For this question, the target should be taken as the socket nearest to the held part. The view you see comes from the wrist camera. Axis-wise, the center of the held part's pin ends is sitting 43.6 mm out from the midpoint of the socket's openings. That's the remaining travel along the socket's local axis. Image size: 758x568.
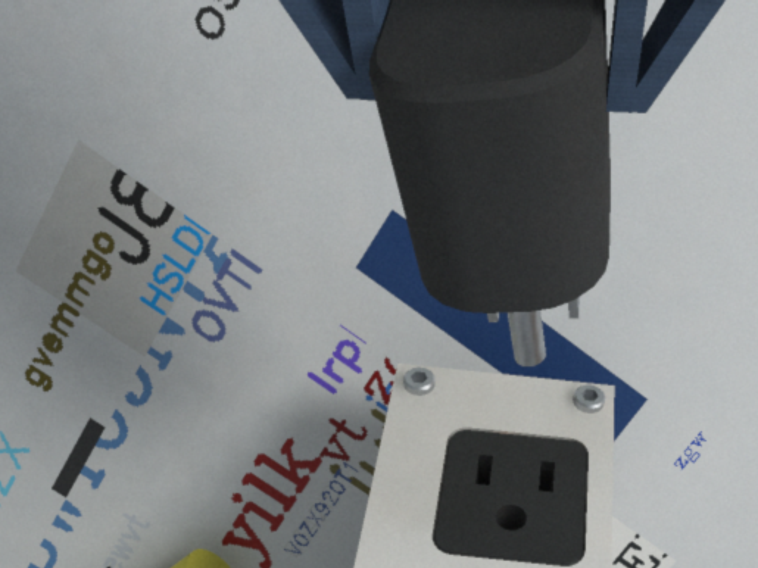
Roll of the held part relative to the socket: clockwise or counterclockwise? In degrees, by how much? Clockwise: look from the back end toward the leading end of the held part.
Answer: 0 degrees

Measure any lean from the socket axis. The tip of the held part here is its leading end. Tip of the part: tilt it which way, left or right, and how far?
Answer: 11° to the left

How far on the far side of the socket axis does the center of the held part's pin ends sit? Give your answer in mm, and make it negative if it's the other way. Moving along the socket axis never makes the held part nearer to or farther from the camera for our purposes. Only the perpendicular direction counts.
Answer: -0.9
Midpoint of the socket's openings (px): (513, 493)
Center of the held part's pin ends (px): (532, 330)
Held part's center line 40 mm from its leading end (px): (498, 75)
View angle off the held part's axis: 48 degrees
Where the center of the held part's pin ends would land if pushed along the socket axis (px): (513, 497)
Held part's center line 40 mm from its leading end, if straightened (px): (563, 74)
